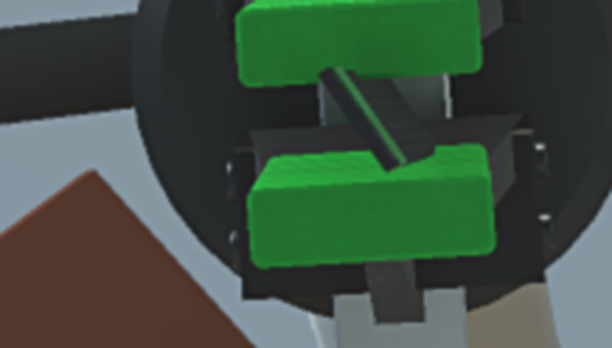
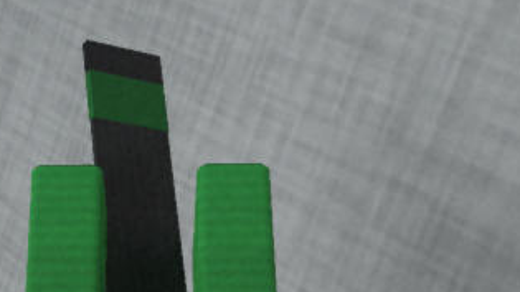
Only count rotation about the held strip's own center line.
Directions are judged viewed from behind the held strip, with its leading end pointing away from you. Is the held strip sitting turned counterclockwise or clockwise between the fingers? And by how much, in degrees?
clockwise, 32°
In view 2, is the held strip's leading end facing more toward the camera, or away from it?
away
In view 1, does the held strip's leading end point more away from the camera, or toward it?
toward
